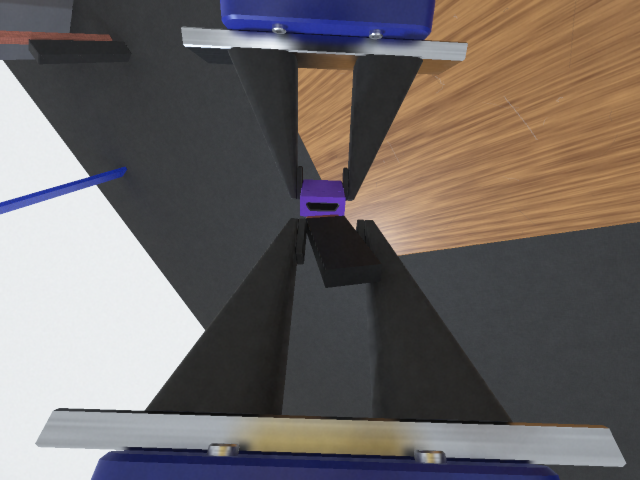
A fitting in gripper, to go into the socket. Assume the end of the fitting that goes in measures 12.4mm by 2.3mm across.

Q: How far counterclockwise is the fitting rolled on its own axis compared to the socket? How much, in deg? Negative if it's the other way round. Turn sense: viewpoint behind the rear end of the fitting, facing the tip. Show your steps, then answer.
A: Across its tip, its midline runs from (307, 218) to (336, 216)
Matched to the socket, that would run from (307, 218) to (336, 217)
So it's rolled about 2° counterclockwise
Final answer: 2

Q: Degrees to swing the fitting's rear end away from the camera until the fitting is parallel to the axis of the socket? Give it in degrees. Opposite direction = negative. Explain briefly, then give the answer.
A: Tip at (322, 217)
30 mm back along its center line: (341, 253)
If it were straight, that would be at (323, 261)
The difference has a component of 6.0 px closer to the camera
At about 2.91 px/mm, that's 6.0 / 2.91 = 2.1 mm
Its rear end leans asin(2.1 / 30) = 4° that way, so its tip points farther from the camera
Final answer: 4

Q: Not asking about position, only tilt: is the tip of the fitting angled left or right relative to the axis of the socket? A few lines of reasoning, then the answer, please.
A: Tip at (322, 217)
30 mm back along its center line: (341, 253)
If it were straight, that would be at (323, 261)
The difference has a component of 18.9 px right
At about 3.46 px/mm, that's 18.9 / 3.46 = 5.5 mm
Its rear end leans asin(5.5 / 30) = 11° that way, so its tip points left
Final answer: left

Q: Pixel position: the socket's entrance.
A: (322, 207)

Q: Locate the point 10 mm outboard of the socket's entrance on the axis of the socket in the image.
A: (322, 216)

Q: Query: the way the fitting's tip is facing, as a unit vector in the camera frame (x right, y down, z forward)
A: [-0.20, -0.42, 0.88]

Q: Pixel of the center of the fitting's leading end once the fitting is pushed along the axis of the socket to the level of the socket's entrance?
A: (322, 206)
